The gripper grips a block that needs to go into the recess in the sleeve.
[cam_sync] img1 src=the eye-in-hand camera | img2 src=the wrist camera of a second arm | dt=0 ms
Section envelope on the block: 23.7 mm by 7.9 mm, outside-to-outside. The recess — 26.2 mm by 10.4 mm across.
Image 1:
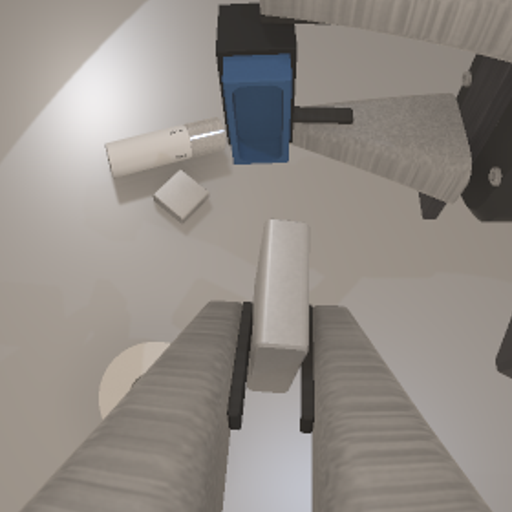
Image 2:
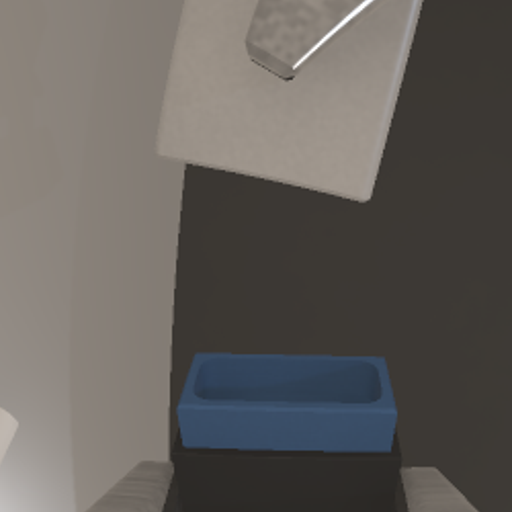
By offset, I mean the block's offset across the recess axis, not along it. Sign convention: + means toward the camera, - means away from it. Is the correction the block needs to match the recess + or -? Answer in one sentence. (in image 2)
The correction is -.

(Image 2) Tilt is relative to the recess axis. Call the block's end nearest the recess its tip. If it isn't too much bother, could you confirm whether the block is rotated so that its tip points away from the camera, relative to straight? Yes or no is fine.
No

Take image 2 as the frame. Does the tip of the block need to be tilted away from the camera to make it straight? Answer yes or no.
yes

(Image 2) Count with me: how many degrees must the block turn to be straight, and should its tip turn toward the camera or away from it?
5 degrees, away from the camera.

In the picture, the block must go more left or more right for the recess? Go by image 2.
More right

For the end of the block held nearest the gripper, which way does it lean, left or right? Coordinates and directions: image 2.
right

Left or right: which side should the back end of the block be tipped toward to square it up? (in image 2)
Left

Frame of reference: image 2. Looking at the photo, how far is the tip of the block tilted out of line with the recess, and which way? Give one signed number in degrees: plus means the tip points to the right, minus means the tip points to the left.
-12°
